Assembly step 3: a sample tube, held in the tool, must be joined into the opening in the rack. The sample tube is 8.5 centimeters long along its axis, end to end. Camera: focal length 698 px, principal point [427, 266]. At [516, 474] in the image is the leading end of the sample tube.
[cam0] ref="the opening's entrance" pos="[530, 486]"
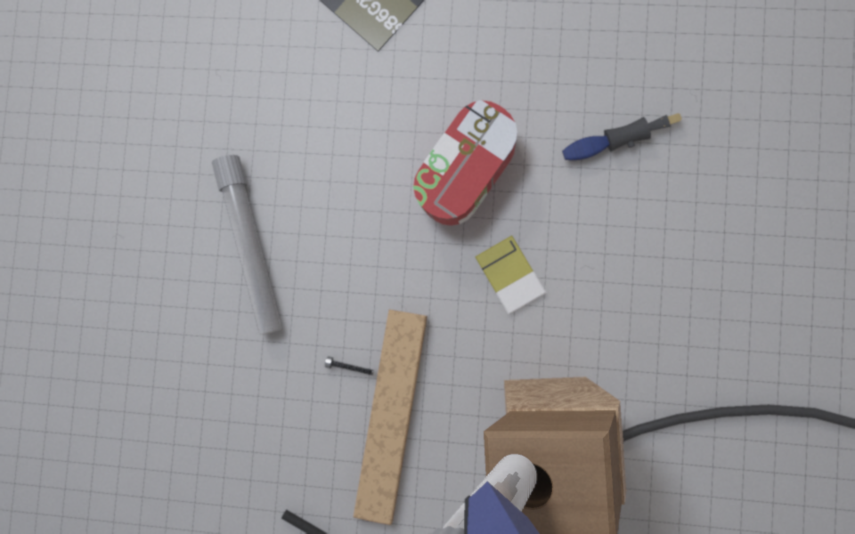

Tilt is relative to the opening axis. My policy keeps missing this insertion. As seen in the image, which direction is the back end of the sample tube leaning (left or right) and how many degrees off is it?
Right, 2 degrees
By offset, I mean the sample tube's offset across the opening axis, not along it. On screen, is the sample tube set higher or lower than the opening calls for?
higher
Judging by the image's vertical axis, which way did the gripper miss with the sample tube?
Up
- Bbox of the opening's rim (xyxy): [509, 464, 552, 508]
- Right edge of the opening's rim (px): [552, 488]
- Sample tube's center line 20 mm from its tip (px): [503, 493]
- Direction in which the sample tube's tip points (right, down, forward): [0.27, 0.07, 0.96]
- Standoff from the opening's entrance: 3.4 mm
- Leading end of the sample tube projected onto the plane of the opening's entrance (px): [518, 471]
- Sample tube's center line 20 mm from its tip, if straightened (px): [500, 494]
